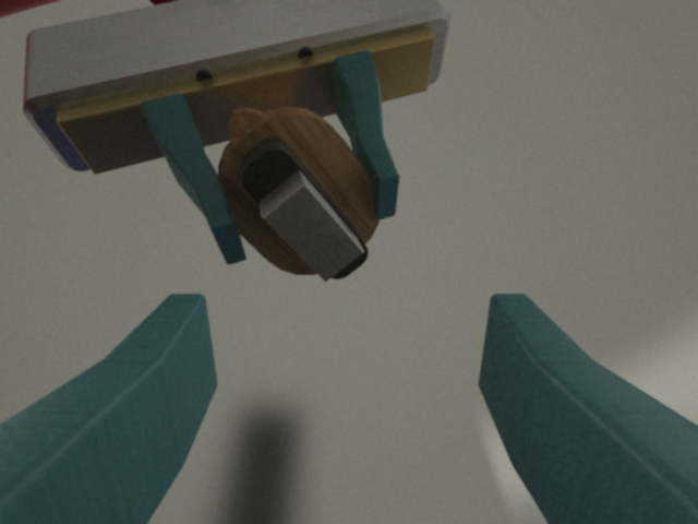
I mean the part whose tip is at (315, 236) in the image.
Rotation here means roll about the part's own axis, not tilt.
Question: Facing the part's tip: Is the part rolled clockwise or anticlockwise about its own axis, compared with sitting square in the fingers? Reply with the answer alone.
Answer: anticlockwise

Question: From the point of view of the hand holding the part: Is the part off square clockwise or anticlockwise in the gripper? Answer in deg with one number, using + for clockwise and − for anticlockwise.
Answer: +26

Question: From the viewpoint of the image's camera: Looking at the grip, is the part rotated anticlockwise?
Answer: yes

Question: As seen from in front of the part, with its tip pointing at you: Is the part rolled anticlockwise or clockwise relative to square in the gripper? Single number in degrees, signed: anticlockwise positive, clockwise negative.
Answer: +26
